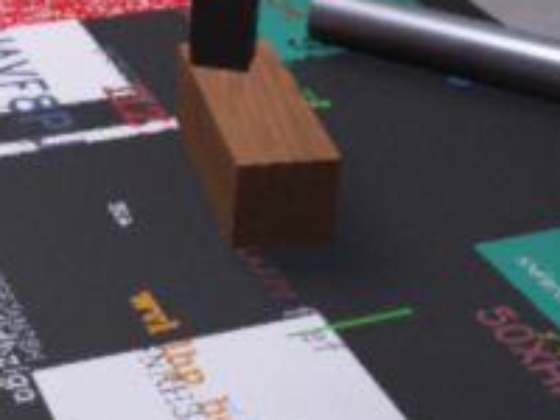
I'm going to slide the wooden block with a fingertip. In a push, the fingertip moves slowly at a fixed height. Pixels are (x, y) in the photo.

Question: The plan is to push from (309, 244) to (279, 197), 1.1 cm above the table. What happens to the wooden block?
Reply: It slides along with almost no turn.
